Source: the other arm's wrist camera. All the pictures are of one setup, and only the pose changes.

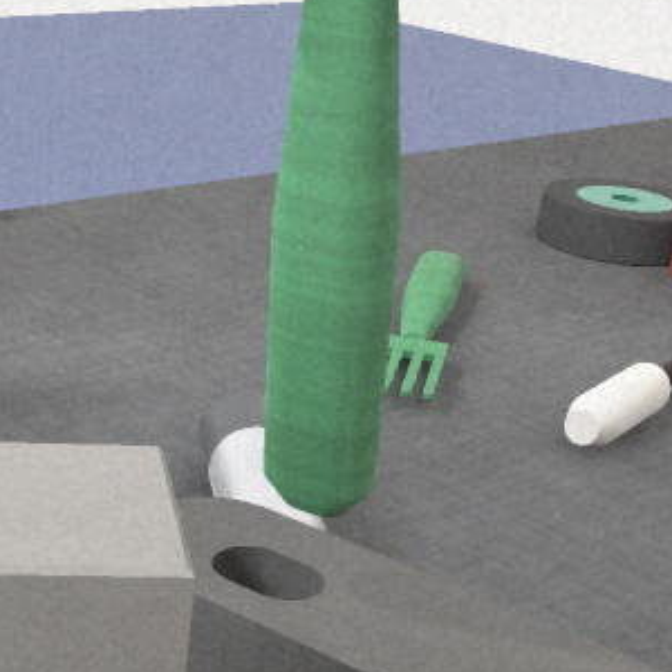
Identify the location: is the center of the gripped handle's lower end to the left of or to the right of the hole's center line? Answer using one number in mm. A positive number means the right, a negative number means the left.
5.0

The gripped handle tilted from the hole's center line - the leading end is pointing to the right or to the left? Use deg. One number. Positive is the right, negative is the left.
4

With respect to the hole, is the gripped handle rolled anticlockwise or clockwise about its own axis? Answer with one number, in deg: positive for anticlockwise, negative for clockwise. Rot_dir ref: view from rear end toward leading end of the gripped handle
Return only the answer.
4

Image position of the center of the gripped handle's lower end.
[316, 501]

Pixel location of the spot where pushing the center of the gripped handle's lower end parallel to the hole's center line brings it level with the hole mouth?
[304, 581]

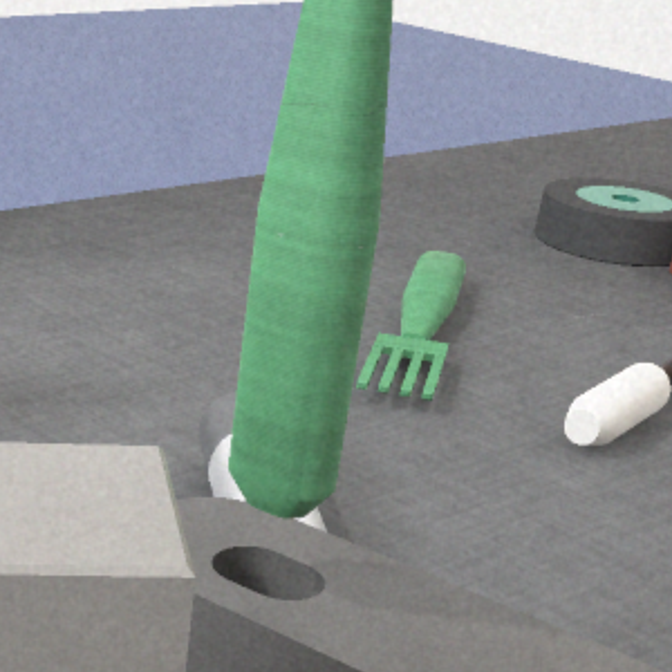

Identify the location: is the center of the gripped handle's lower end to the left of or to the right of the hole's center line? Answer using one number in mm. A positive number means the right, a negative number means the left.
0.0

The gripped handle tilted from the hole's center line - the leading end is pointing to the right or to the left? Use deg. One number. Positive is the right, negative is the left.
0

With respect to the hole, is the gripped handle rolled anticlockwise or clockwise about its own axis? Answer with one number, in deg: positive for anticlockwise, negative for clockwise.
0

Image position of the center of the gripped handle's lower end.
[277, 504]

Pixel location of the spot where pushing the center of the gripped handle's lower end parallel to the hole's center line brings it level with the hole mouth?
[268, 572]
